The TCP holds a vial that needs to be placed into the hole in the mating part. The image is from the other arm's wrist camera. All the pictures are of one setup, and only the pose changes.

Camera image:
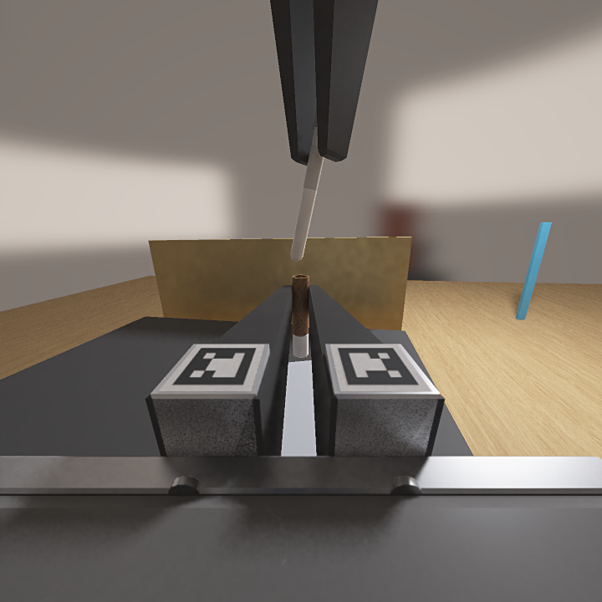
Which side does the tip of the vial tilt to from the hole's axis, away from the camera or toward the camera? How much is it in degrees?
5° away

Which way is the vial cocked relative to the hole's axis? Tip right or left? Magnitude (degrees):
12° left

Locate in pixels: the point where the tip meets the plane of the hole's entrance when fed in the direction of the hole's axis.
(295,275)

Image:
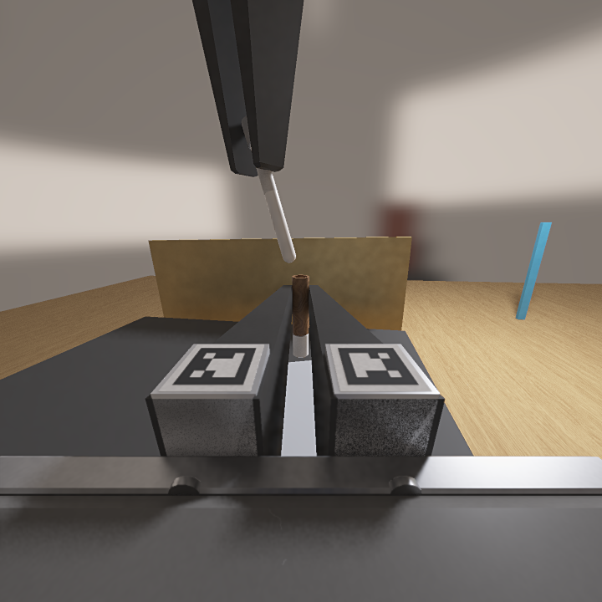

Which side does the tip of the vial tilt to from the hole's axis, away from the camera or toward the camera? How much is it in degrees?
15° toward

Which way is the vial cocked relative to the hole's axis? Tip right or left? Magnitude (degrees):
16° right

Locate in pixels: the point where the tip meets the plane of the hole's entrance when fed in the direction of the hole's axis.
(291,278)

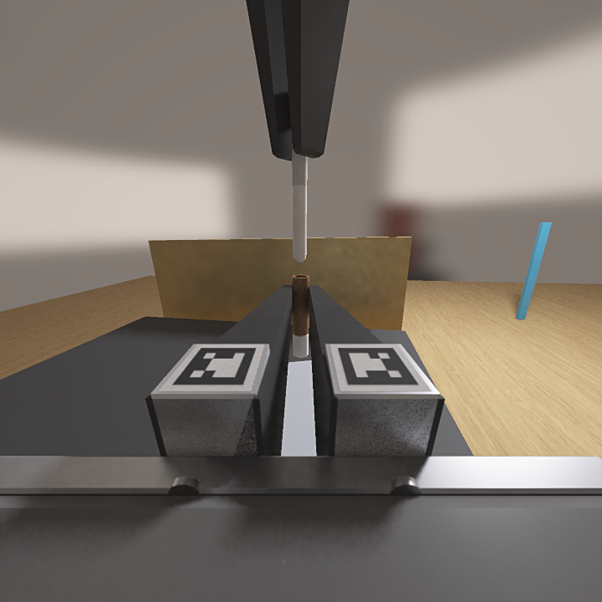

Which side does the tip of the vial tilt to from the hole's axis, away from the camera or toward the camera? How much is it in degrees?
3° away

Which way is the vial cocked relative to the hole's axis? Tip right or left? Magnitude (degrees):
0°

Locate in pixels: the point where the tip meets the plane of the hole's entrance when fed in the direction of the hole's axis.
(299,277)

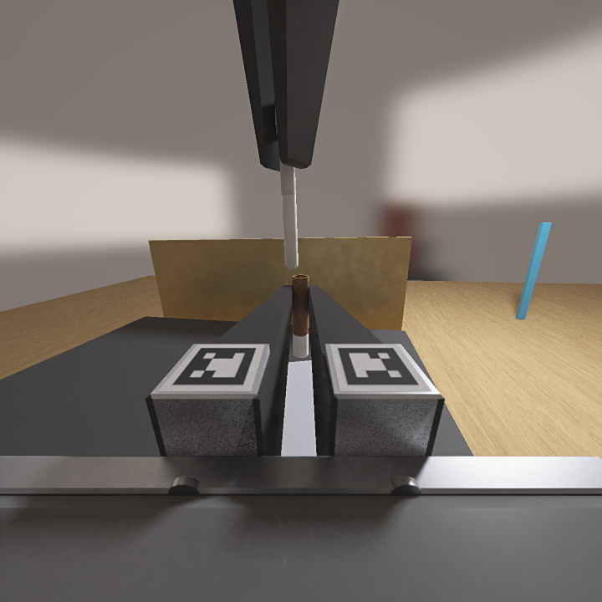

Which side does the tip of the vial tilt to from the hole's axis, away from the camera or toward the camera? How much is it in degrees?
2° away

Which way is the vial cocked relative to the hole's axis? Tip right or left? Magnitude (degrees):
2° right

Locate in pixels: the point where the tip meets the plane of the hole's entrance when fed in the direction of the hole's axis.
(291,277)

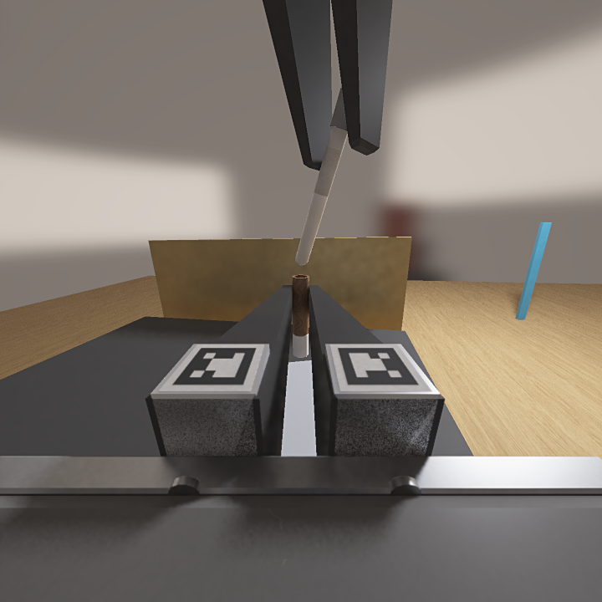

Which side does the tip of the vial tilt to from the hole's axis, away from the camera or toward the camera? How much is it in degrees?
15° away

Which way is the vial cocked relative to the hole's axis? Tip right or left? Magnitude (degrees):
15° left

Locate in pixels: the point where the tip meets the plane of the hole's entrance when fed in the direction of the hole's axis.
(300,276)

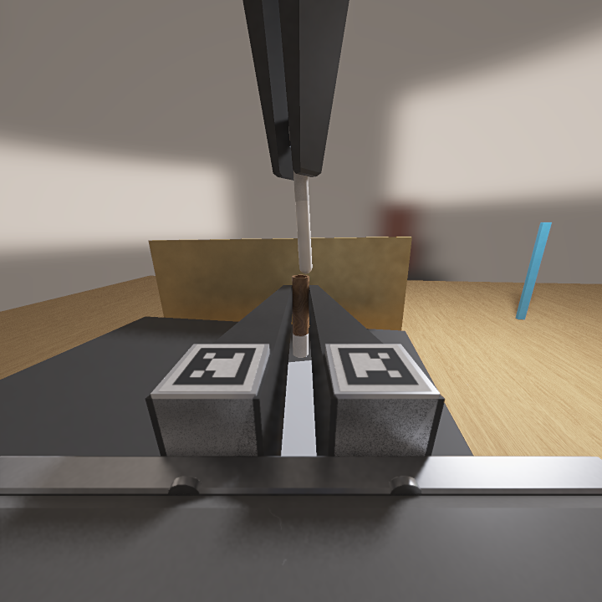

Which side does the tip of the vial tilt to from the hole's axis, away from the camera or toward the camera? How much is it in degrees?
3° toward

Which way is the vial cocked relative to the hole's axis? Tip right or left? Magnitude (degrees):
3° right

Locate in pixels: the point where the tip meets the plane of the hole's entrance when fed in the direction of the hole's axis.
(306,276)

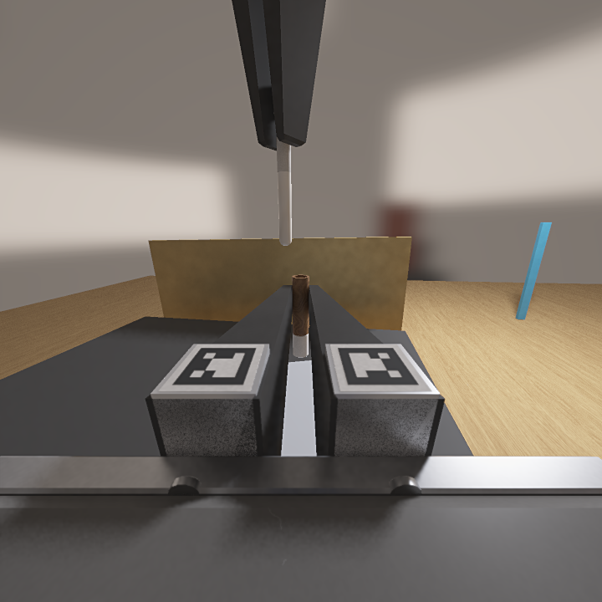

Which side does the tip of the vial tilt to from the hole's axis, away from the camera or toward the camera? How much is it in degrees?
0°

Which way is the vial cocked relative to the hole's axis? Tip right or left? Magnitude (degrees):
0°

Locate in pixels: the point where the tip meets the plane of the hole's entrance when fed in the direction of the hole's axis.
(286,274)

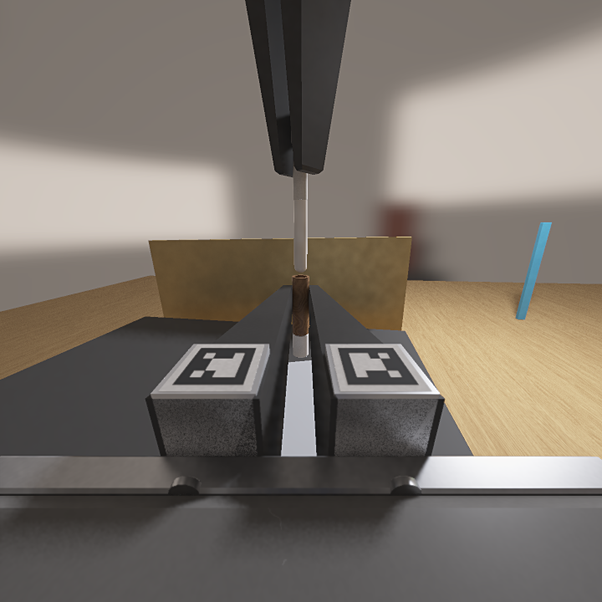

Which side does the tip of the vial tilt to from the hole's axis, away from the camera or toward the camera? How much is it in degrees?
0°

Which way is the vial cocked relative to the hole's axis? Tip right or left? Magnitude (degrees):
0°

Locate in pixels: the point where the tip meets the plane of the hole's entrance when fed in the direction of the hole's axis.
(300,276)
